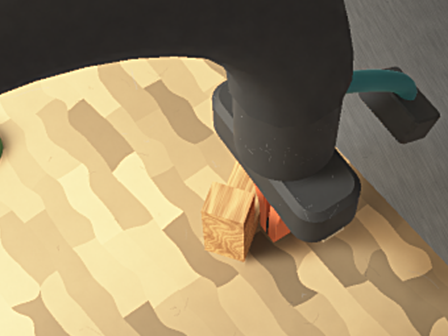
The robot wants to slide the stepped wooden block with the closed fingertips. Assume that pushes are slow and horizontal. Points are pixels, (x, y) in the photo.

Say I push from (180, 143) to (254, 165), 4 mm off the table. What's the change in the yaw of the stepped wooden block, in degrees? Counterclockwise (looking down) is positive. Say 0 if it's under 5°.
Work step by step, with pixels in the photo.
In the photo, it goes mostly right.
The center of mass is at (235, 211). Projected to the push's height, it's at (236, 222).
The push's line passes above the center of mass.
Pushing right, above the center of mass, turns it clockwise.
Answer: -23
